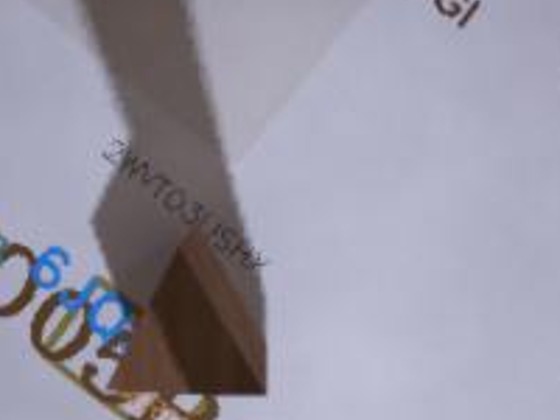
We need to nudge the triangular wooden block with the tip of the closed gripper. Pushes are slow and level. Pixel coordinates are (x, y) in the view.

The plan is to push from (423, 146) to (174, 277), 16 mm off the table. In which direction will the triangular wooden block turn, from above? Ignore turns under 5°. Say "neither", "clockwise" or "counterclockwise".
counterclockwise
